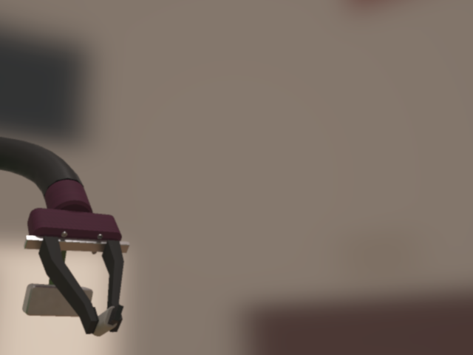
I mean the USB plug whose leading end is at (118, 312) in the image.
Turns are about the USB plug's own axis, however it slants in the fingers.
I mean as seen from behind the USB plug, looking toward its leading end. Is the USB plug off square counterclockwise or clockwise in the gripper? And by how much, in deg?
Counterclockwise, 22 degrees

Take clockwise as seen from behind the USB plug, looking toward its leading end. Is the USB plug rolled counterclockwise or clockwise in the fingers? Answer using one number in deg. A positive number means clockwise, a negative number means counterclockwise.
-22

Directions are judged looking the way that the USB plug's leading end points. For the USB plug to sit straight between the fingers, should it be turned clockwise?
Yes

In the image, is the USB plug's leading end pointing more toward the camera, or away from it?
Toward
